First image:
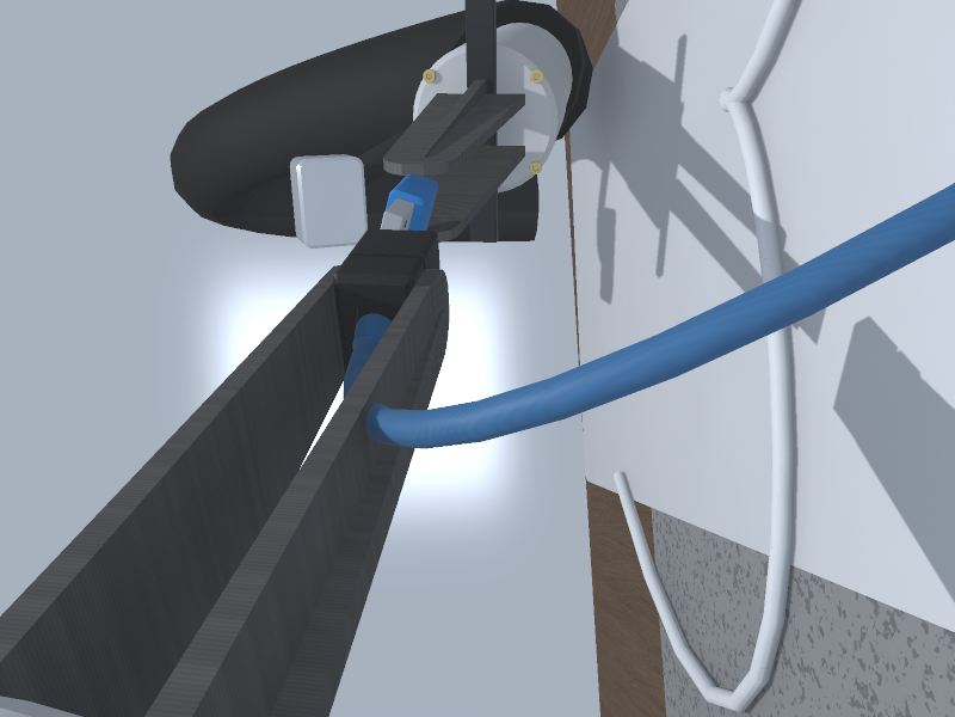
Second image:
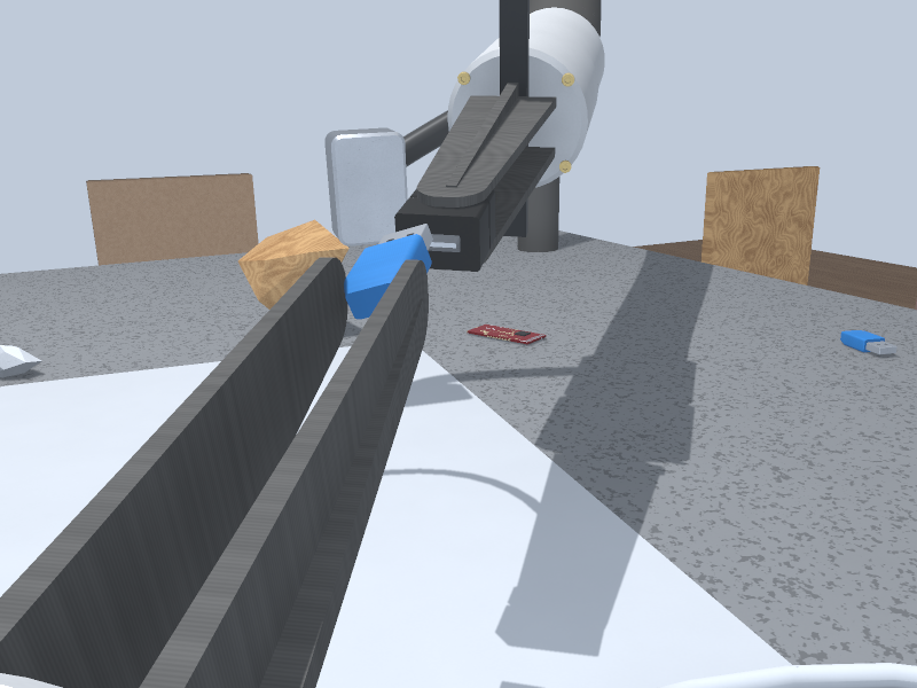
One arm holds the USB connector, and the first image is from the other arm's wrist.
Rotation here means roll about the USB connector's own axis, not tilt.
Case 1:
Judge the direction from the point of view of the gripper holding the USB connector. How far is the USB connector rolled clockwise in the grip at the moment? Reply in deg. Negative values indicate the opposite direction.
-17
